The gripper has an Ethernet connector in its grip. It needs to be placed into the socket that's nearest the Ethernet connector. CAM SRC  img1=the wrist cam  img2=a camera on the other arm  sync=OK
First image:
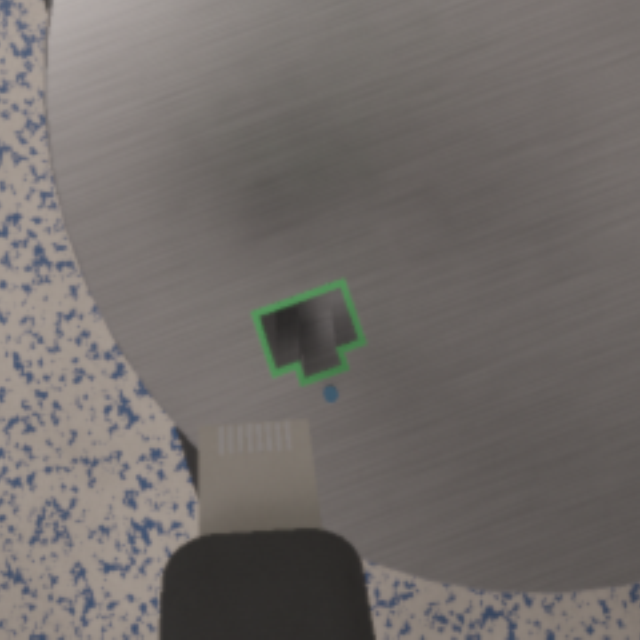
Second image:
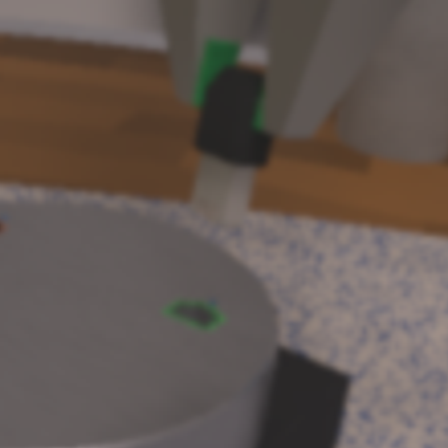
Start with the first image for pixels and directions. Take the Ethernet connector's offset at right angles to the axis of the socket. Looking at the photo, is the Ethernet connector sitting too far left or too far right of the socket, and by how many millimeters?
Too far left, 6.7 mm

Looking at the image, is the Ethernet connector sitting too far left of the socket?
Yes

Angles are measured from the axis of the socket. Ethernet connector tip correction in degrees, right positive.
4

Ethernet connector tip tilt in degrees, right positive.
-4

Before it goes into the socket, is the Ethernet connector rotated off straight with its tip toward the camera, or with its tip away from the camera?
It's rotated with its tip toward the camera.

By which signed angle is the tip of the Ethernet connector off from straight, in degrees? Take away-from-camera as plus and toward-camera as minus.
-11°

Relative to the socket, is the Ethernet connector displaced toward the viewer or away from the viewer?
Toward the viewer

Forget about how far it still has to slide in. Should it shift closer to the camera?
No

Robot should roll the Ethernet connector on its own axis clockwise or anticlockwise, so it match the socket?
anticlockwise

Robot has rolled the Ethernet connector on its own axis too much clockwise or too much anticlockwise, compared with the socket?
clockwise

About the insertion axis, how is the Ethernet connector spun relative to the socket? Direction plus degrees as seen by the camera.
CW 16°
